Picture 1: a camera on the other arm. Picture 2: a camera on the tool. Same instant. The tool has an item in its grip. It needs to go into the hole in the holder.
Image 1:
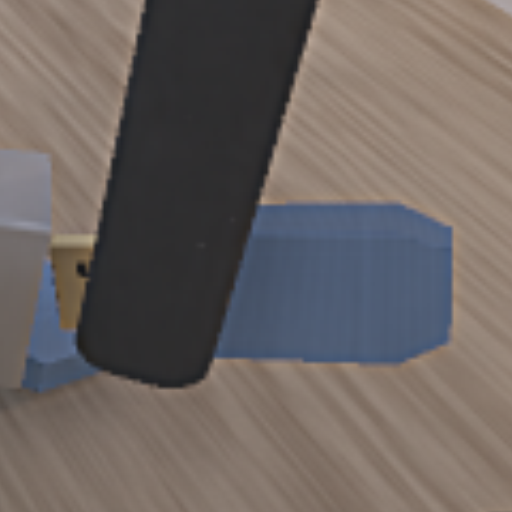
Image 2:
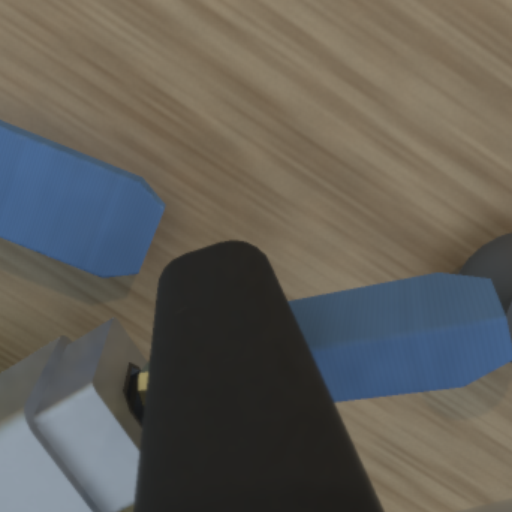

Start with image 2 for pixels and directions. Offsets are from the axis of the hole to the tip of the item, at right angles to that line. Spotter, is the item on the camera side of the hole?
No
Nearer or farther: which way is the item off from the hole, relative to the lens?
Farther
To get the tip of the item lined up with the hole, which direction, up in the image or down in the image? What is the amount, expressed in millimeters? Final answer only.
down, 1.6 mm
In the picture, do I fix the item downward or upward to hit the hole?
Fix it downward in the picture.
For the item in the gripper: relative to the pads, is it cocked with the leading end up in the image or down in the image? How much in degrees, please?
0°
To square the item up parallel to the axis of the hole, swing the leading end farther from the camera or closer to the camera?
closer
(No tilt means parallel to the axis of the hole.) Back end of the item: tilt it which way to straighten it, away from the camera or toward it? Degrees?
Away from the camera, 11°
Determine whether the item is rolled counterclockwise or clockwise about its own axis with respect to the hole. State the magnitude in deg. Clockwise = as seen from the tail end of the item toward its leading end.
clockwise, 3°
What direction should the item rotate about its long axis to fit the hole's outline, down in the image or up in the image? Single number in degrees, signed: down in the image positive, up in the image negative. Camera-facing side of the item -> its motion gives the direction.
3
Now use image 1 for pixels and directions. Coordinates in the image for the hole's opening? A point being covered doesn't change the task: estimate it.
(34, 272)
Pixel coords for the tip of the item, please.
(58, 279)
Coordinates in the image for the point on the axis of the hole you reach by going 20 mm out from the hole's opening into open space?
(182, 288)
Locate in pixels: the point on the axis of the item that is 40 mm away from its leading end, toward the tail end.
(371, 284)
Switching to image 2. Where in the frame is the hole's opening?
(138, 392)
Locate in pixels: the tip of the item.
(152, 371)
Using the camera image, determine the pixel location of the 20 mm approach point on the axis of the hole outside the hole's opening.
(248, 329)
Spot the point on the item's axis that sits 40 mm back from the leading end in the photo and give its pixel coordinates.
(424, 328)
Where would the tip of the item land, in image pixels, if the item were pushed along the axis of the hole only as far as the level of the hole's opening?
(134, 382)
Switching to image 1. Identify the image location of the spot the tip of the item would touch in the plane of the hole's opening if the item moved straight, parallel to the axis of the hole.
(32, 277)
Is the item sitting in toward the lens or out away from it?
out
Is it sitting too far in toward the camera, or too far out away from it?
Too far out away from it
